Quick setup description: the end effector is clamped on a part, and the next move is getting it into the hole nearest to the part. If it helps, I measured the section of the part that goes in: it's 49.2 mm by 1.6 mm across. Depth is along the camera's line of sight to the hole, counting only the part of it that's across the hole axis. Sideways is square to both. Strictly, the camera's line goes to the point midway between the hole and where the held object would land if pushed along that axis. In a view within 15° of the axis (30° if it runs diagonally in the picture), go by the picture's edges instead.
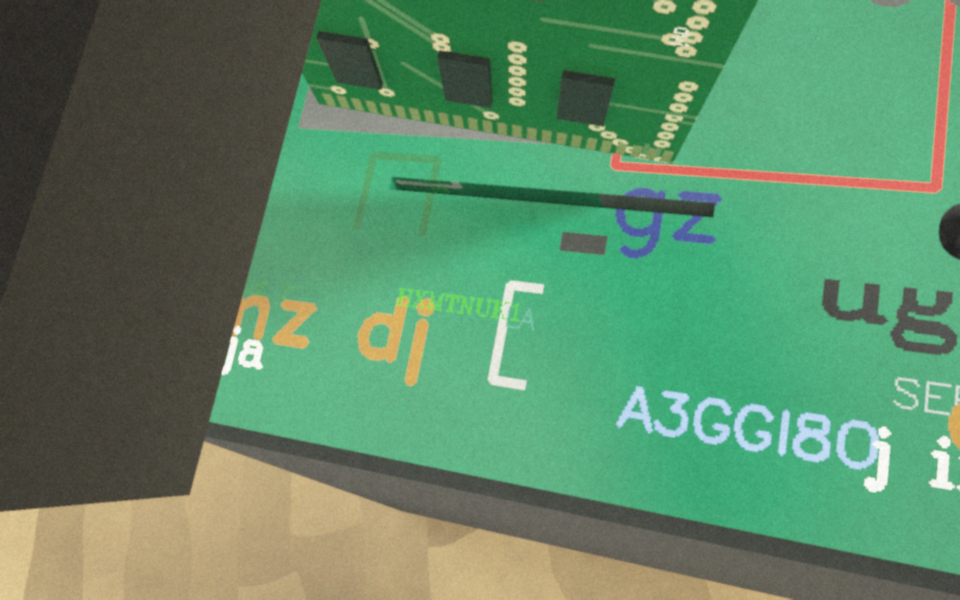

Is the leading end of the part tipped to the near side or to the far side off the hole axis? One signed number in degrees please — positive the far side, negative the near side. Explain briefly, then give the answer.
Leading end at [493, 128]
20 mm back along its center line: [488, 53]
If it were straight, that would be at [448, 49]
The difference has a component of 21.4 px to the near side
At about 7.47 px/mm, that's 21.4 / 7.47 = 2.9 mm
Its rear end leans asin(2.9 / 20) = 8° that way, so its leading end points to the far side
Answer: 8
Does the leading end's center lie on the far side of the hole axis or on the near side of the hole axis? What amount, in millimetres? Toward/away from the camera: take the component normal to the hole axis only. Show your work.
Leading end at [493, 128], hole at [541, 195]
Gap along the axis ≈ 13.1 mm
Pushed straight in, it lands at [515, 167]
Its miss has a component of 37.6 px to the far side
Scale that way ≈ 5.98 px/mm
Offset = 37.6 / 5.98 = 6.3 mm
Answer: far side, 6.3 mm
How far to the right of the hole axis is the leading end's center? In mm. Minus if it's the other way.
-1.4
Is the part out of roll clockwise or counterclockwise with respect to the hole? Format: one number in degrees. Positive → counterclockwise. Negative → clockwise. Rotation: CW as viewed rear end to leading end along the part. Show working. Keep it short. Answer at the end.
Across its leading end, its midline runs from [324, 100] to [669, 158]
Matched to the hole, that would run from [323, 101] to [669, 157]
So it's rolled about 0°
Answer: 0
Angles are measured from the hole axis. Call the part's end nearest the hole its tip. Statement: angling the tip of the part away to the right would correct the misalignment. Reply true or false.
true
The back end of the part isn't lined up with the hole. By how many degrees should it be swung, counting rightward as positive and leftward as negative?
-11°
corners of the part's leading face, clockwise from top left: [325, 95], [670, 152], [668, 163], [322, 105]
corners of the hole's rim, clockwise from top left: [391, 176], [715, 202], [713, 217], [388, 189]
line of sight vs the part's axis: 24°
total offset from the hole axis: 6.4 mm
